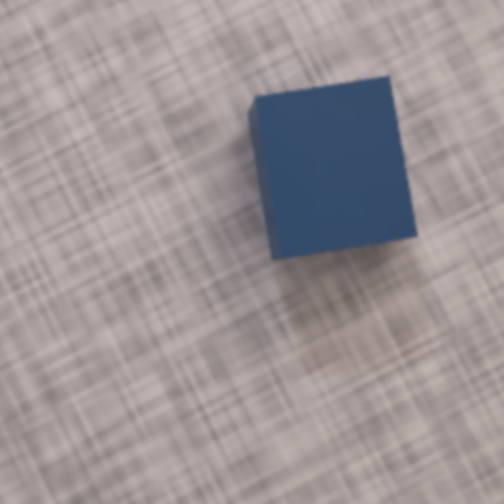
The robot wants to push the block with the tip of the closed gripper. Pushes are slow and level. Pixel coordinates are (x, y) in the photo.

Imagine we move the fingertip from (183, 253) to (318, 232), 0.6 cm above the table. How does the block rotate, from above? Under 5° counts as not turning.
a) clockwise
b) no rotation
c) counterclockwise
c
